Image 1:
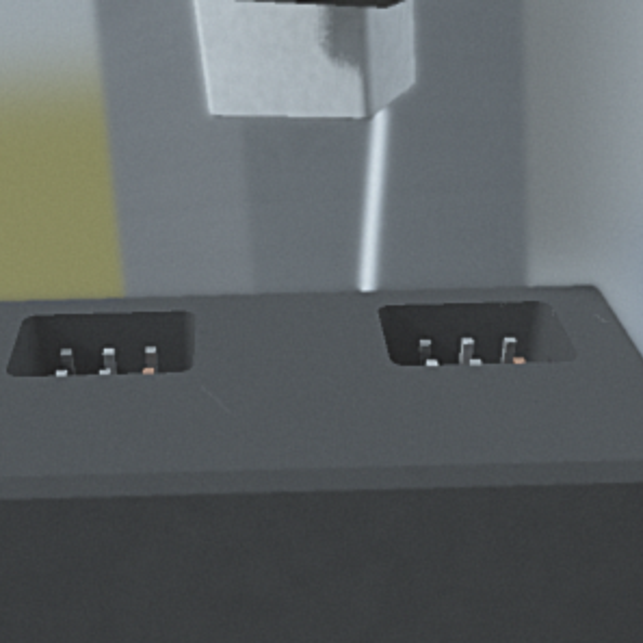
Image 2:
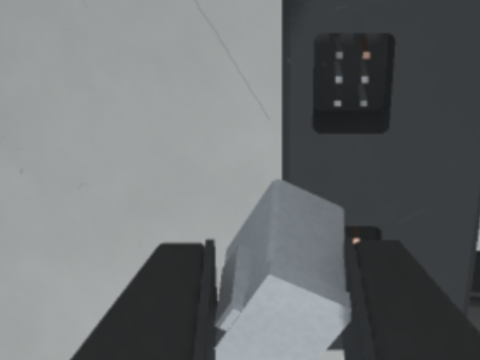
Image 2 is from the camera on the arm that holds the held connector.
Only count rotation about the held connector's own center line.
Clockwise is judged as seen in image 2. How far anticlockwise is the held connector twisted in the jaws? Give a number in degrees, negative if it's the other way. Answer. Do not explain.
-28

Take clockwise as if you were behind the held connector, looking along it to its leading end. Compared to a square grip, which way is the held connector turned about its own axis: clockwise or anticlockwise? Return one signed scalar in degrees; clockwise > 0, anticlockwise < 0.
28

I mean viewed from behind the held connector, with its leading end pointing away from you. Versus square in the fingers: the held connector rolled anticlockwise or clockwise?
Clockwise

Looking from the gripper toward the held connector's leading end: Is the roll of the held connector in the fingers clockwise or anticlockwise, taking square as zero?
Clockwise
